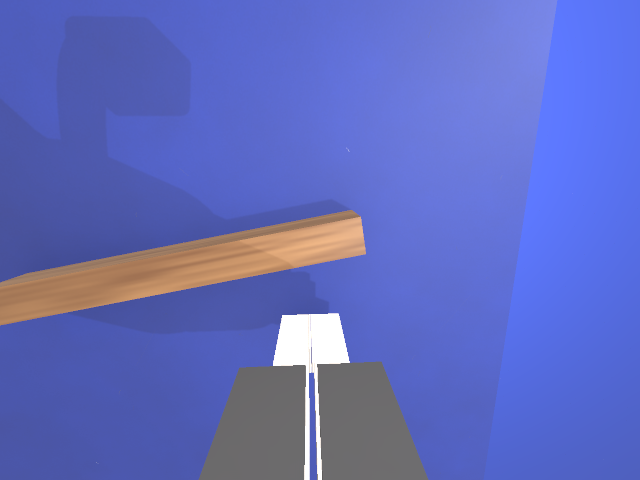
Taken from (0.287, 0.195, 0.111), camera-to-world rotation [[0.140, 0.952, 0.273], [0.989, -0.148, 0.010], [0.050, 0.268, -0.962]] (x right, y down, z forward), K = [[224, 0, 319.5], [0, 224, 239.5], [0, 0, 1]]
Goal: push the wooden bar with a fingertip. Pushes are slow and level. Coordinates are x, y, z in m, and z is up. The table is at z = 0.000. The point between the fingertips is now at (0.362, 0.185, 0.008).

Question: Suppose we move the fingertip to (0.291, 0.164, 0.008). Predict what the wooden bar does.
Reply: It slides, and turns counterclockwise by about 30° (seen from above).

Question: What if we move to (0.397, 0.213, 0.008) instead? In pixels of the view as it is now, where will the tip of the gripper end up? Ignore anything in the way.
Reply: (367, 368)

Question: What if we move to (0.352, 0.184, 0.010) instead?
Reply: (305, 310)

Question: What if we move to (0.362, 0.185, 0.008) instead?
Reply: (310, 325)

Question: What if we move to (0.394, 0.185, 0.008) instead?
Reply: (319, 372)
